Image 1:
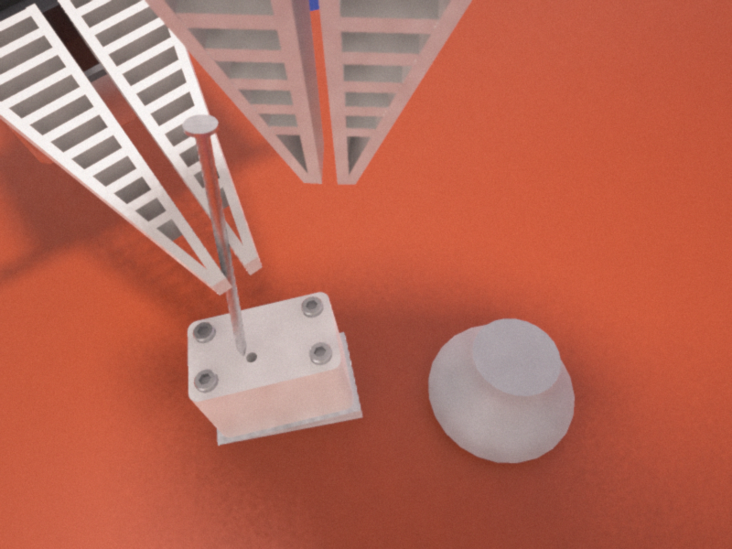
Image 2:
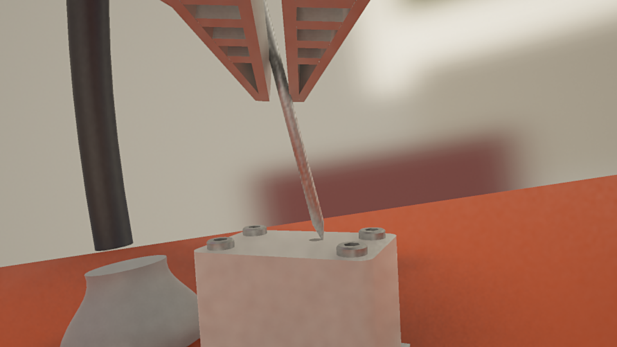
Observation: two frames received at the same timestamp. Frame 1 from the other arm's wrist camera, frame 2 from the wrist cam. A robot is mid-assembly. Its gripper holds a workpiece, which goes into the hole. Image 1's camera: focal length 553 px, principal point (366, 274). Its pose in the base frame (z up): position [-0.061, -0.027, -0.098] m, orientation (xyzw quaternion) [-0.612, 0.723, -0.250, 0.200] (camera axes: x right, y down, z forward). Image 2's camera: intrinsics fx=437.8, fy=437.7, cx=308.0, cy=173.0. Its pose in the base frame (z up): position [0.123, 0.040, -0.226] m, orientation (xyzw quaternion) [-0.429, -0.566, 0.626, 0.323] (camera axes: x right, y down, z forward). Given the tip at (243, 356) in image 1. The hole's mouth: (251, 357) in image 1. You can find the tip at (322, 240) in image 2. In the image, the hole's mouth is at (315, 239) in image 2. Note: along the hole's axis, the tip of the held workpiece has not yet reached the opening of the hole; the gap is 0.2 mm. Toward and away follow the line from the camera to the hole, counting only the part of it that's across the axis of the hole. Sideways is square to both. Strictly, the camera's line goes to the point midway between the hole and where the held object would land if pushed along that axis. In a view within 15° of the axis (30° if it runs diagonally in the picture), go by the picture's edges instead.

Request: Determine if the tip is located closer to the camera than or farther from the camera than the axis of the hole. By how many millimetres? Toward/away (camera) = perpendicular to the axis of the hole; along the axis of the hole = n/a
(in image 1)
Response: 1.7 mm farther
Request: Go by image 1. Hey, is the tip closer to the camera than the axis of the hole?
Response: No
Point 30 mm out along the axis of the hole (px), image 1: (219, 302)
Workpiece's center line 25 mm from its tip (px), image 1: (233, 303)
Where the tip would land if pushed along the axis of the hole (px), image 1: (243, 356)
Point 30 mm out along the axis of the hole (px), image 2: (308, 121)
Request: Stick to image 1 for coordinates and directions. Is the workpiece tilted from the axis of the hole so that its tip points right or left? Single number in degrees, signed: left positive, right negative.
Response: 11
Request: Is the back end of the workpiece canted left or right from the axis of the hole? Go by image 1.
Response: Right
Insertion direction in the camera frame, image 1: [0.11, 0.58, 0.81]
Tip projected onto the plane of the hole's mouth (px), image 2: (322, 240)
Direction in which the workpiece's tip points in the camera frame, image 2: [0.25, 0.97, 0.05]
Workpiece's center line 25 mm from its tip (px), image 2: (297, 143)
